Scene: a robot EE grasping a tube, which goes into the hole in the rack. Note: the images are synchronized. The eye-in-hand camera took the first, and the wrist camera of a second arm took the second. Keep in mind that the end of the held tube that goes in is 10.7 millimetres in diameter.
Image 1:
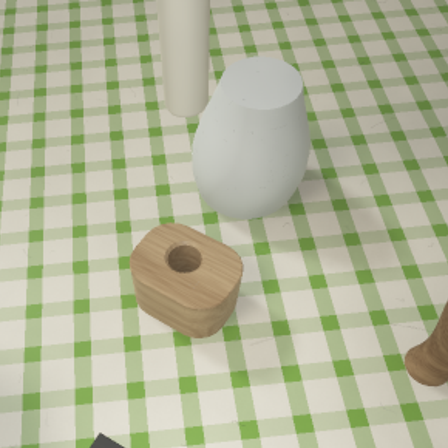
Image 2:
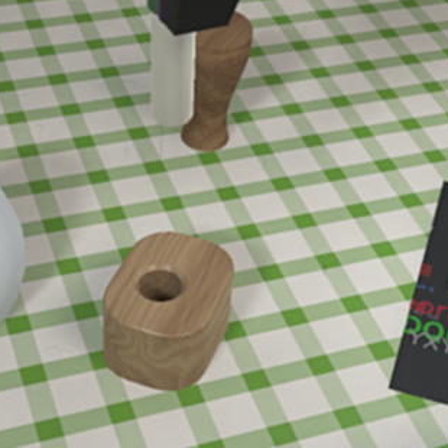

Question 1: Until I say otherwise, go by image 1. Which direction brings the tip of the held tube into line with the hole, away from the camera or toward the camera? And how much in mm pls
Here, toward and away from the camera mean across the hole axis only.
0.9 mm away
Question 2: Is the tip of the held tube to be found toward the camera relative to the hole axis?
yes
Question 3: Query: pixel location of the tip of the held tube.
(186, 104)
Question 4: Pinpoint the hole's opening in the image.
(184, 256)
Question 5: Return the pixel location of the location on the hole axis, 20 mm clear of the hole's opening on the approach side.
(185, 218)
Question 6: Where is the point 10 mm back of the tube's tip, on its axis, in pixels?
(185, 60)
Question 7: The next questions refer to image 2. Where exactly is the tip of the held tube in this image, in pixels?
(171, 115)
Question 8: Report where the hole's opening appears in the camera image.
(160, 282)
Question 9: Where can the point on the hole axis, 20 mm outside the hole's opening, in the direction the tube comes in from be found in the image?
(162, 230)
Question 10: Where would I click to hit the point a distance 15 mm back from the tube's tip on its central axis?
(172, 68)
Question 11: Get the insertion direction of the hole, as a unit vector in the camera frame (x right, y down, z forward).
[-0.08, 0.80, 0.60]
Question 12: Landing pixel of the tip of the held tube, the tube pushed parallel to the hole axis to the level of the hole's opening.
(163, 281)
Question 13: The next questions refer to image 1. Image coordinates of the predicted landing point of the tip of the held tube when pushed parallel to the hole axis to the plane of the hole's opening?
(185, 258)
